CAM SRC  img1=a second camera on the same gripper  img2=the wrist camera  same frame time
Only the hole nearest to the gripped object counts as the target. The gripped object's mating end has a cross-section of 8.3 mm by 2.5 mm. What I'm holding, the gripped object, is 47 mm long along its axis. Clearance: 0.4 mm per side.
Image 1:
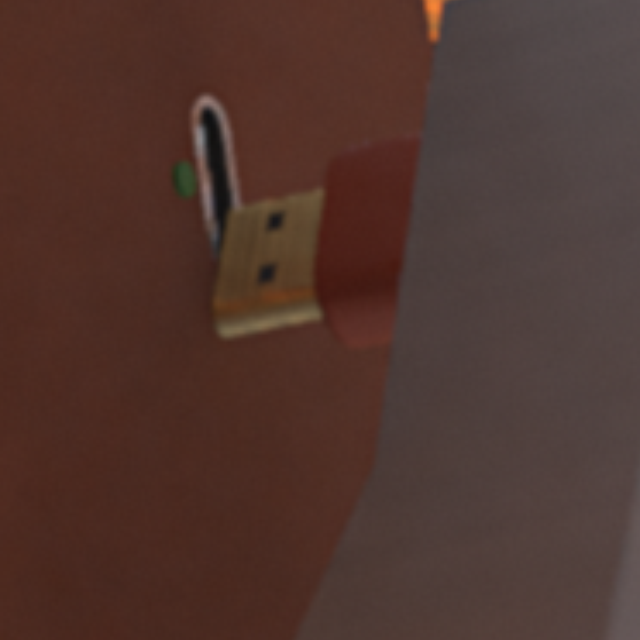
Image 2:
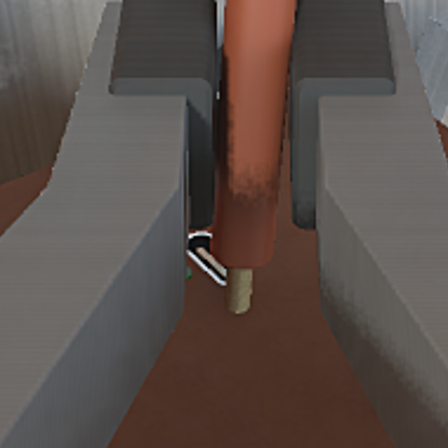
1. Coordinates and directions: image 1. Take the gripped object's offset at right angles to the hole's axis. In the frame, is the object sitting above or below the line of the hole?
Below

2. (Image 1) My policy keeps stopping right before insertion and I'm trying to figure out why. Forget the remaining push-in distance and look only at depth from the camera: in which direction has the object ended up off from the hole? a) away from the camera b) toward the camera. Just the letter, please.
b

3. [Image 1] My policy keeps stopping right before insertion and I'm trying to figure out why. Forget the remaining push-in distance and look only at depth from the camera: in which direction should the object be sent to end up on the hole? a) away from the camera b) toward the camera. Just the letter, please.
a

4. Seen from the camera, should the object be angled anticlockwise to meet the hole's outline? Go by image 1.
Yes

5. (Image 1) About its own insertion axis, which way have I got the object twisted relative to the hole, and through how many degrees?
Clockwise, through 37 degrees.

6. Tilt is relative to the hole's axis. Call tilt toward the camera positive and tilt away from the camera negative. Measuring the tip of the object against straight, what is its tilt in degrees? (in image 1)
+3°

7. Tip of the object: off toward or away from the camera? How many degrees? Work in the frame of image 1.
Toward, 3°
